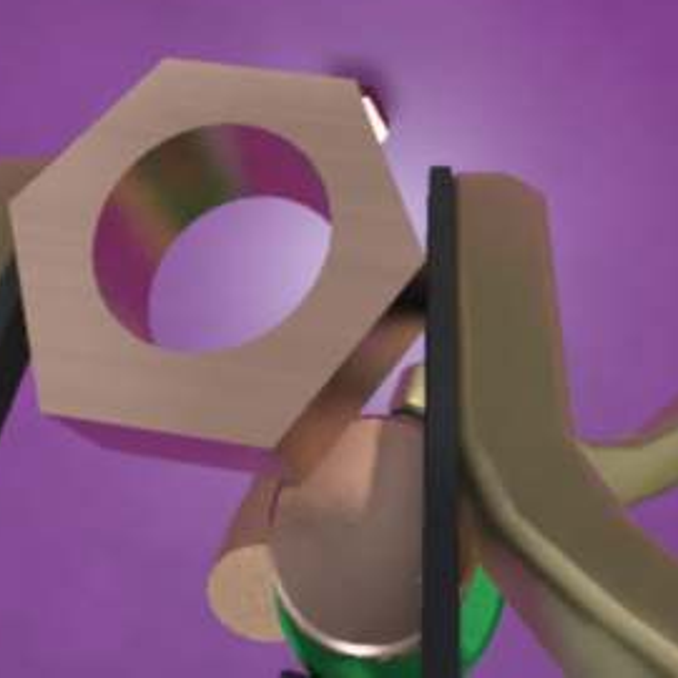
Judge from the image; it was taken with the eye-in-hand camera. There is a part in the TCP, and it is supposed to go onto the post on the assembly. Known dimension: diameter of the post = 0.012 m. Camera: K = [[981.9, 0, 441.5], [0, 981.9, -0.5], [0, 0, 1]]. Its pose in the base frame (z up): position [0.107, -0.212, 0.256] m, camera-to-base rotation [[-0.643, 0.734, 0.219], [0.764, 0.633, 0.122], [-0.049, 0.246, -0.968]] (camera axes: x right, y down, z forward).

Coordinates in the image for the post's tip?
[373, 526]
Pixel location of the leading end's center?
[251, 293]
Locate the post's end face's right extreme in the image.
[479, 526]
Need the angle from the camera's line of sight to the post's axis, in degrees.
6
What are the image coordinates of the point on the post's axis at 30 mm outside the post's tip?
[319, 409]
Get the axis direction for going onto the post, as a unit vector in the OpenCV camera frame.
[-0.01, 0.56, 0.83]
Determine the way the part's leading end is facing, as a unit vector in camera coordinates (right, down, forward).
[0.04, 0.56, 0.83]
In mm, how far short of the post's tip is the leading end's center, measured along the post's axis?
Can't tell exactly when looking along the axis: roughly 0 to 6 mm. A side view would settle it.
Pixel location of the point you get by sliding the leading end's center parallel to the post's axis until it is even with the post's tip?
[254, 299]
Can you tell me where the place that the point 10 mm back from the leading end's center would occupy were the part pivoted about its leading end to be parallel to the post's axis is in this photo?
[221, 232]
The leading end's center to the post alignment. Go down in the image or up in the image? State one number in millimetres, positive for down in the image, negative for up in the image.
12
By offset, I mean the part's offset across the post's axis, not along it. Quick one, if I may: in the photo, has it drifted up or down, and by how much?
Up, 12 mm
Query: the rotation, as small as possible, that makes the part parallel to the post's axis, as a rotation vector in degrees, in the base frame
[-1, -1, -2]
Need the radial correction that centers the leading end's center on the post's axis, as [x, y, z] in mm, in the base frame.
[1.1, 11.5, 8.7]
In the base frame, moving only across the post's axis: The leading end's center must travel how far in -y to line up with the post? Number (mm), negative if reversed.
-12
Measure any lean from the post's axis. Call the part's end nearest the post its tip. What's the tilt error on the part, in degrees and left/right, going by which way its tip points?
2° right
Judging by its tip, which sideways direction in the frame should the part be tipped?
Left
